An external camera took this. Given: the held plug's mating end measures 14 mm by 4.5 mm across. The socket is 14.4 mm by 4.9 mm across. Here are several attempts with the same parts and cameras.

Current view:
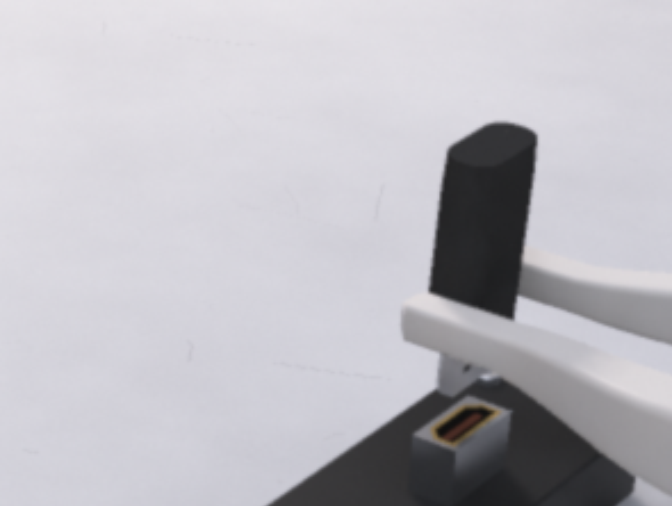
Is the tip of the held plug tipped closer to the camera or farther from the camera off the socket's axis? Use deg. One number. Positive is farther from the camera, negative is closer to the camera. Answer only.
2
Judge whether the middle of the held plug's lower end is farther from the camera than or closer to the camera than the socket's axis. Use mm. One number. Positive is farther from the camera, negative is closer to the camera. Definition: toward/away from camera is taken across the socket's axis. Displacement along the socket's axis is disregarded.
4.2
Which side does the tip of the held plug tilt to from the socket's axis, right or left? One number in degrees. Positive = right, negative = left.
-1
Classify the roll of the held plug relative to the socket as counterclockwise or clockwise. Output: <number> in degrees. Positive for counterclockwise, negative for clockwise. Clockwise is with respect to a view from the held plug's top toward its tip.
0
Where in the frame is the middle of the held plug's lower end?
(462, 378)
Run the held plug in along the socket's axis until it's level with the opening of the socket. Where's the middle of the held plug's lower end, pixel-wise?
(458, 410)
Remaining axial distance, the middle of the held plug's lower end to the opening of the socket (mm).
6.3 mm

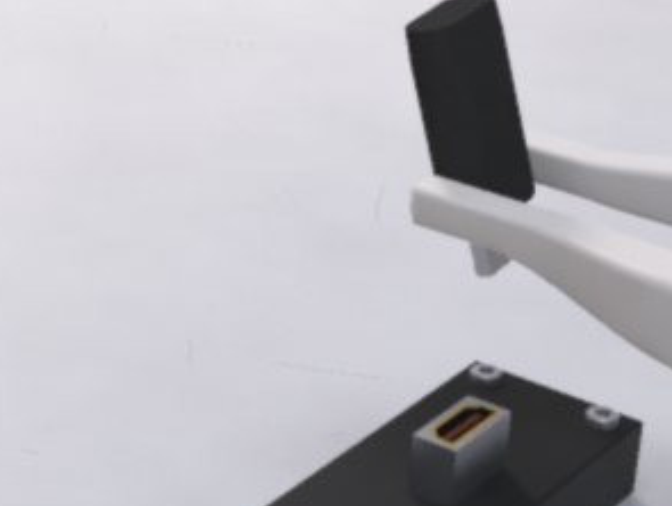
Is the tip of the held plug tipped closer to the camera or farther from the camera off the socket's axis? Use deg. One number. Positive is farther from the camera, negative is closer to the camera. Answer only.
-4
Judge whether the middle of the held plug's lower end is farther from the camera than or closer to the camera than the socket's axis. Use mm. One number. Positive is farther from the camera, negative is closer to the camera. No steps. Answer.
9.0
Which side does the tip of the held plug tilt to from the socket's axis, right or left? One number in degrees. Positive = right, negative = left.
16
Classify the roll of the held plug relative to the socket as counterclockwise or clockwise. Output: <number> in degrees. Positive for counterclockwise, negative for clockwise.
0
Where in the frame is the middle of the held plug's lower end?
(501, 260)
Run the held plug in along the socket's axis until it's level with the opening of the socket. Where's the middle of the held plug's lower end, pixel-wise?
(485, 400)
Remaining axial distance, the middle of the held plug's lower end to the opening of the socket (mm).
27.1 mm

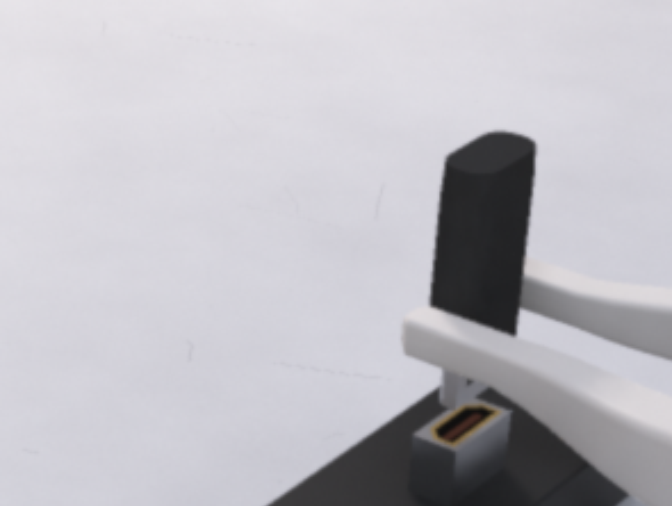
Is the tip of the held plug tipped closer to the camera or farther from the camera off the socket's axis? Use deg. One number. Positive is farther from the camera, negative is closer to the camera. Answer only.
0
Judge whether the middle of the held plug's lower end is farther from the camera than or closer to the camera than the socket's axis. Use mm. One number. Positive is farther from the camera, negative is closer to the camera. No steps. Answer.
0.0
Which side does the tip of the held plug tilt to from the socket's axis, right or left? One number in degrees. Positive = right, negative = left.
0
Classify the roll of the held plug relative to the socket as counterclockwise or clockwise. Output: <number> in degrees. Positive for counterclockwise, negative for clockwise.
0
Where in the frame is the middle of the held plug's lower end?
(465, 392)
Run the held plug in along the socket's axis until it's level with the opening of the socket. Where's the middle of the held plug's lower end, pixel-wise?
(462, 423)
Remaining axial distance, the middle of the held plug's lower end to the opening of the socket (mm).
6.1 mm
